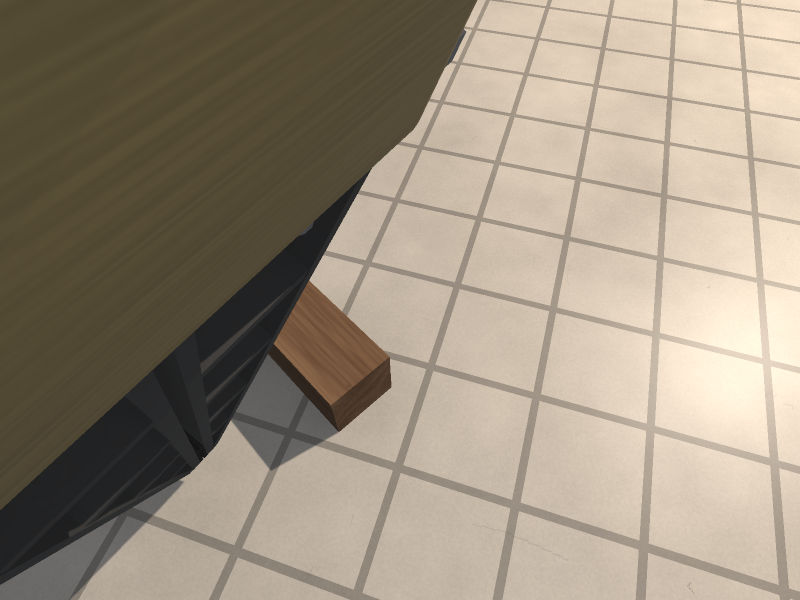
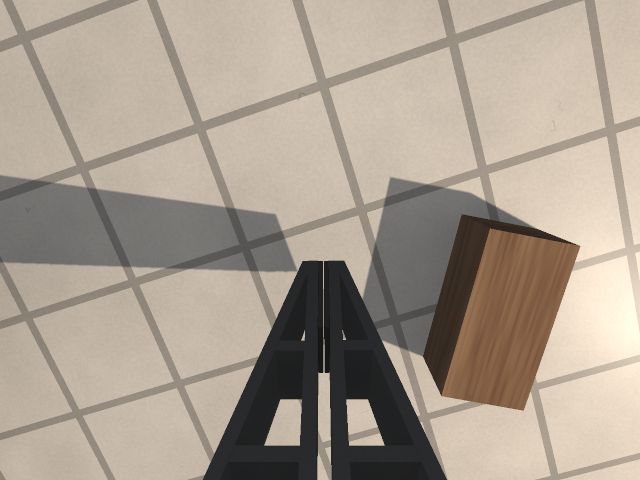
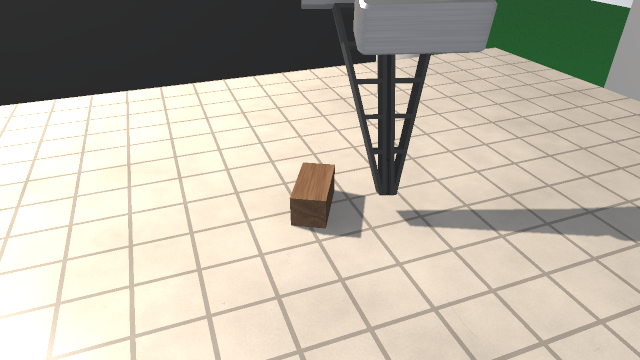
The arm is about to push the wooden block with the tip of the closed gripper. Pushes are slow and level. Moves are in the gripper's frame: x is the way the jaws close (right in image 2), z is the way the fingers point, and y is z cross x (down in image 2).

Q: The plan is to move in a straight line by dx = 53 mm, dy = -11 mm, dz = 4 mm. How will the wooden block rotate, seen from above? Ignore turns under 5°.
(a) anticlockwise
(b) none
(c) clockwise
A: c
